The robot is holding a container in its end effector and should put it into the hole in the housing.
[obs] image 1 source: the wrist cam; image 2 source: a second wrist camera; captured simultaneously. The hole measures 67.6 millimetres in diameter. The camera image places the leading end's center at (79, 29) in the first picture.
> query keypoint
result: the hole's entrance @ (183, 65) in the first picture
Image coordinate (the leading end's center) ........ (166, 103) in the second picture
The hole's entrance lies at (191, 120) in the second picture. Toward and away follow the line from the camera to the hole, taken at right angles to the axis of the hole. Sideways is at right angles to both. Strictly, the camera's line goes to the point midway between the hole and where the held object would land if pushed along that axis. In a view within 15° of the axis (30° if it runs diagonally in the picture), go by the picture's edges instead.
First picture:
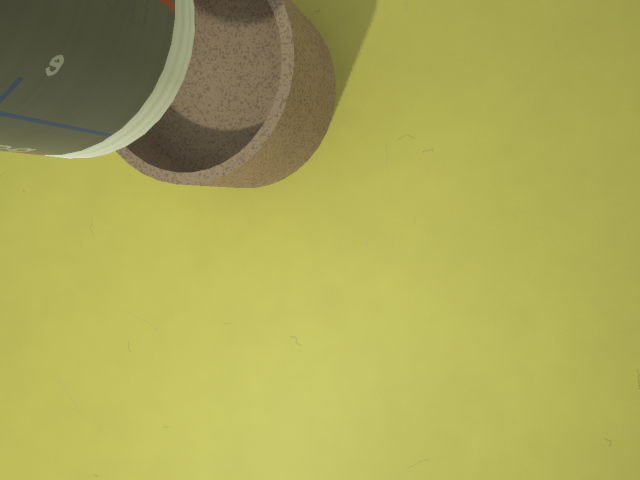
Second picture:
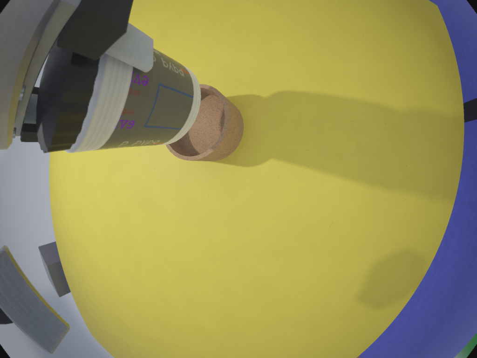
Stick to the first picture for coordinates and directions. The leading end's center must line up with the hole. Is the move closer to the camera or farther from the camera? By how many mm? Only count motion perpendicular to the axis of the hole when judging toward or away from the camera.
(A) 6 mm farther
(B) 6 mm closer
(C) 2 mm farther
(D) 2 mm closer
B
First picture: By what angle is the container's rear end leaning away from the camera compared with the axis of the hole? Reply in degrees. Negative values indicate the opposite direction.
-6
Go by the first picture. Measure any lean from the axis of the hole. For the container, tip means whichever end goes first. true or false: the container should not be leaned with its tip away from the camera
true
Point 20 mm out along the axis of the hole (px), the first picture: (143, 47)
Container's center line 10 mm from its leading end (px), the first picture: (50, 15)
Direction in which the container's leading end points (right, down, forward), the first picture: [0.19, -0.08, 0.98]
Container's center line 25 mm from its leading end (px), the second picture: (143, 98)
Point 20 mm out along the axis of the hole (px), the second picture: (179, 116)
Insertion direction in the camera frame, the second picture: [0.31, -0.07, 0.95]
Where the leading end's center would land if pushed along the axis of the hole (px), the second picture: (190, 114)
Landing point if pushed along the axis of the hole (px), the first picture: (165, 66)
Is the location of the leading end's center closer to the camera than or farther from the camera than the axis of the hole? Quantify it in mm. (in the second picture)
4 mm farther
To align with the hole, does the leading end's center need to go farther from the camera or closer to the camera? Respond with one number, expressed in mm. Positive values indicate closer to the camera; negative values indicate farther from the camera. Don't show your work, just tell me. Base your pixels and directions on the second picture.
4
